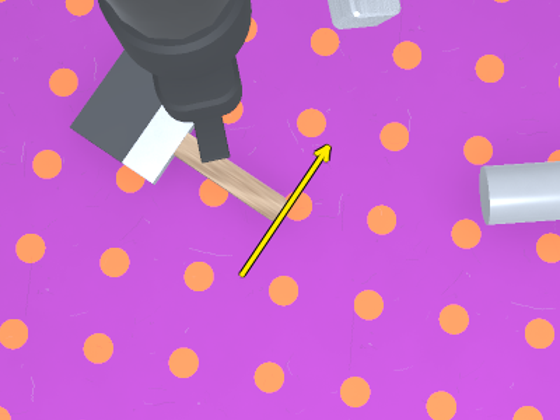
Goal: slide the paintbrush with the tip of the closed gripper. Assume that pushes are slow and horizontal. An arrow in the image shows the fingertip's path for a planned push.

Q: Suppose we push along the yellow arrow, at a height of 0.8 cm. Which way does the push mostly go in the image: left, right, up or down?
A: up

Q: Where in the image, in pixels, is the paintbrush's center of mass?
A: [168, 135]

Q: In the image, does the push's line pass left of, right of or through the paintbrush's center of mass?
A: Right of it

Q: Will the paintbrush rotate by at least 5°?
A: Yes
